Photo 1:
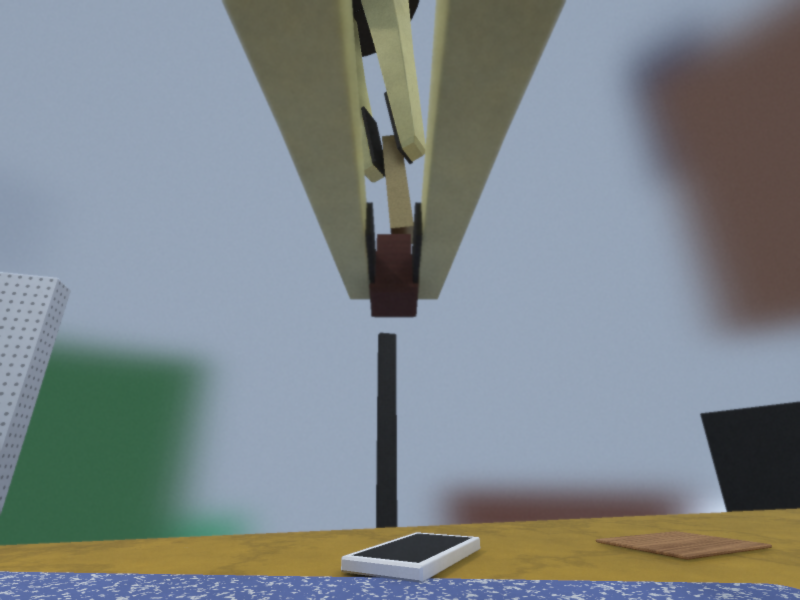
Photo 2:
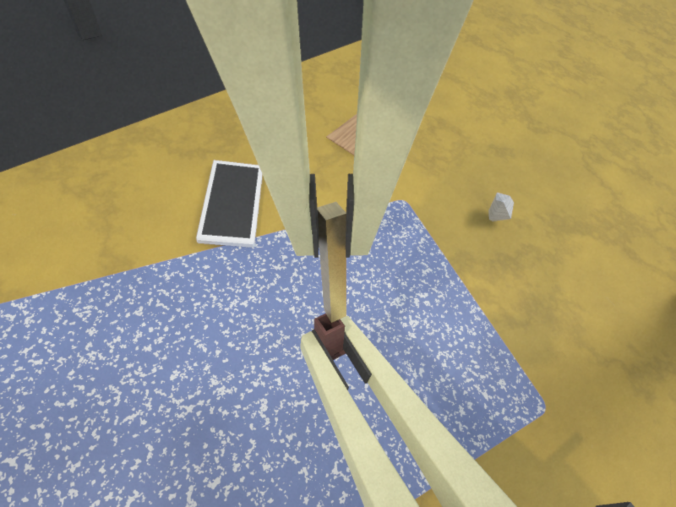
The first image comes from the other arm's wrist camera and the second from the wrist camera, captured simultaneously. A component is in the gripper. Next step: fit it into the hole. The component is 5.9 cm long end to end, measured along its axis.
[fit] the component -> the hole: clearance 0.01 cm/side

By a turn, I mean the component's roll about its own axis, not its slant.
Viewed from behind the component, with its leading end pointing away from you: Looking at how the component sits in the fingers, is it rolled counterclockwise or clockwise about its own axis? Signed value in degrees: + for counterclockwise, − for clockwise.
+26
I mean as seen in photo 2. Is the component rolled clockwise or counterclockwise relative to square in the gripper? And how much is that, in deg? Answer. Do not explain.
26 deg counterclockwise
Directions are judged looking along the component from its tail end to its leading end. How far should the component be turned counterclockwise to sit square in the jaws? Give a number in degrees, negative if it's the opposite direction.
-26
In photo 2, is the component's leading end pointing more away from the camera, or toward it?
away
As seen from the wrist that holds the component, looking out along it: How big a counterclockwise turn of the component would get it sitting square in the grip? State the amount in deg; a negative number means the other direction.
-26
